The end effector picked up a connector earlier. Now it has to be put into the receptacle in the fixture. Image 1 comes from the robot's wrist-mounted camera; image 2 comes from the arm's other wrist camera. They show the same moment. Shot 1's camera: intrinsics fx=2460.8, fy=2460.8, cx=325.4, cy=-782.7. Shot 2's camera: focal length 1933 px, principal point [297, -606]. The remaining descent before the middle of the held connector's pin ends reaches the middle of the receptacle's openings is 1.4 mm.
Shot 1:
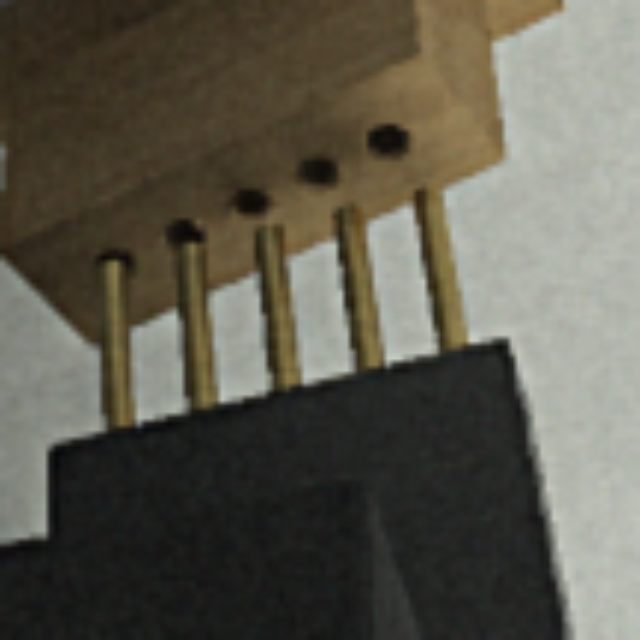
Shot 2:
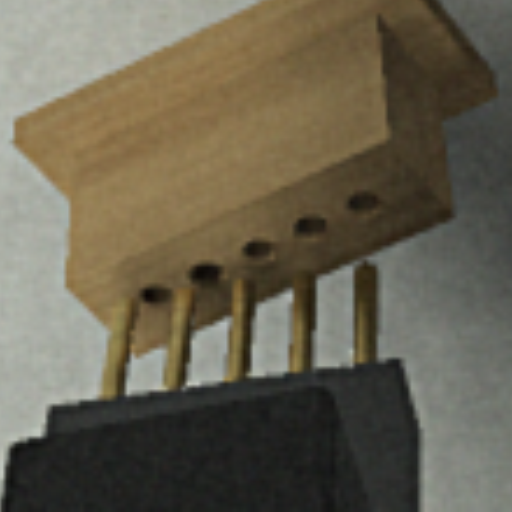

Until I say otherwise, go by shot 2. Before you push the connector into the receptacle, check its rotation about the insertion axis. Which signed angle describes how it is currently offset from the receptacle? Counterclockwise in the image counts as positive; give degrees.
-18°

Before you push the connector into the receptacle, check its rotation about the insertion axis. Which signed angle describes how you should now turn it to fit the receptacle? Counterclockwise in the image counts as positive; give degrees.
+18°

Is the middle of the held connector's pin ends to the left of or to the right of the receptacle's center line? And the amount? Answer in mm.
Left, 1 mm

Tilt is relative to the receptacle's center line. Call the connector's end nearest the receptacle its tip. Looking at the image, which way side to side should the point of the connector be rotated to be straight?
Left

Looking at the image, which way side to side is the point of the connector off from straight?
Right

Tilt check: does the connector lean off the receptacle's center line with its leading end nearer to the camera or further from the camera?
Further

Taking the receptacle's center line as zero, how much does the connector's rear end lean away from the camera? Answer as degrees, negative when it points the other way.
-7

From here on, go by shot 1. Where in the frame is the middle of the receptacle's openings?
[249, 206]

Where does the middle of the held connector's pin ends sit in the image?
[269, 233]

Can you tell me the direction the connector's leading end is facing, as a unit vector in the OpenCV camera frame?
[-0.12, -0.56, 0.82]

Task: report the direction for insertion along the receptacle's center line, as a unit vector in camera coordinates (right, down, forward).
[-0.04, -0.46, 0.89]

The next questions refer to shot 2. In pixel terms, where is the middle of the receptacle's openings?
[258, 252]

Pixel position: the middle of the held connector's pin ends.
[245, 288]

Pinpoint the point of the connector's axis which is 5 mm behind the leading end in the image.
[236, 390]

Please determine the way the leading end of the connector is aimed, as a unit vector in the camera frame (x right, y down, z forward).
[0.04, -0.35, 0.93]

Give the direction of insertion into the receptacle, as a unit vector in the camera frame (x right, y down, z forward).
[-0.04, -0.46, 0.89]

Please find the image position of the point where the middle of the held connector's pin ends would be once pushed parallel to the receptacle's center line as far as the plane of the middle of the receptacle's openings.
[244, 259]

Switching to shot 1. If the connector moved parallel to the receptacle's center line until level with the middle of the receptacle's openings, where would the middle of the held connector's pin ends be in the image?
[268, 197]

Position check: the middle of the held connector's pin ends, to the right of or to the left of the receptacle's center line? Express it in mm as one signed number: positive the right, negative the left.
1
